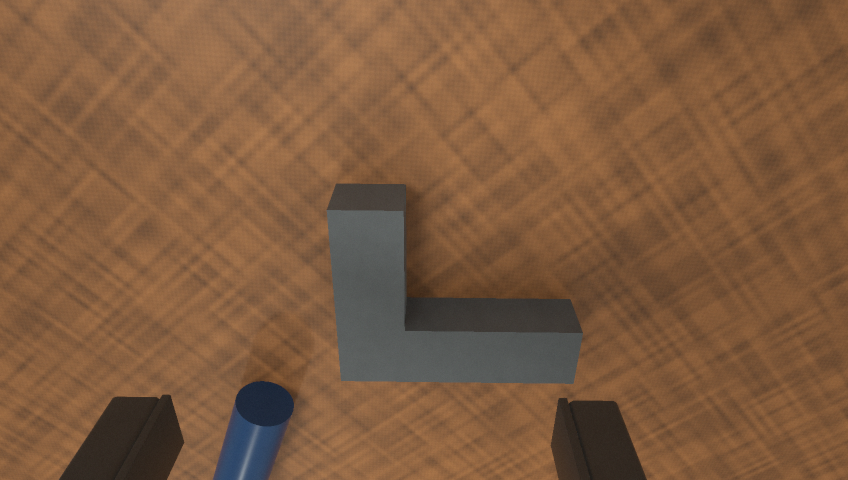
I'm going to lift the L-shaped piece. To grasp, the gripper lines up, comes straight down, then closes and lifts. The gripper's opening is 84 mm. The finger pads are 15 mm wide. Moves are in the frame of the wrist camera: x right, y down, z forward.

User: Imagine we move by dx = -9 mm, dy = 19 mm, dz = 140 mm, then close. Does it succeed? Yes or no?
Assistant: No

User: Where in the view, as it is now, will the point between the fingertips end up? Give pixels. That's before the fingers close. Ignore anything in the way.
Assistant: (377, 364)
